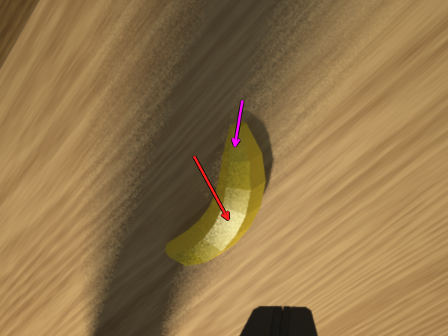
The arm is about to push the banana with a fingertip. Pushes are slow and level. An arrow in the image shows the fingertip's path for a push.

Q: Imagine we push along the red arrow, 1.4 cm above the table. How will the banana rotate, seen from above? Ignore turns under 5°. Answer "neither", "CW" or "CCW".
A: CW
